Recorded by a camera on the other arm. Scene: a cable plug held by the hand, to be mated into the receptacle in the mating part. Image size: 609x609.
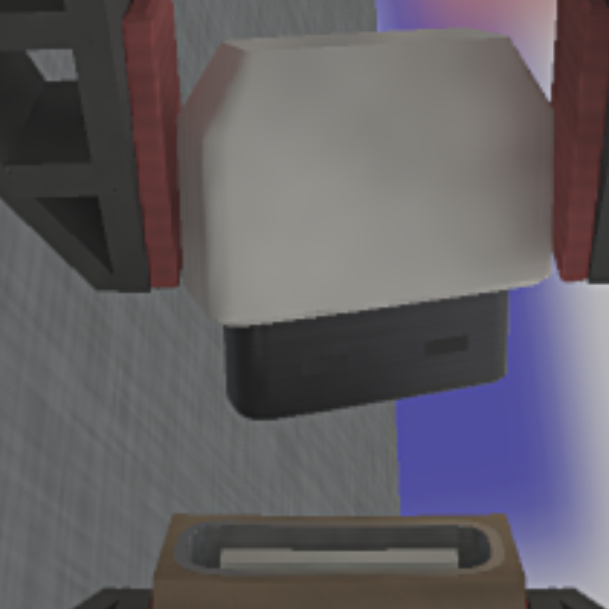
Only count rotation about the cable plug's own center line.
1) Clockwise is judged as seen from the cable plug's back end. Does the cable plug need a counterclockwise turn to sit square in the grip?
no
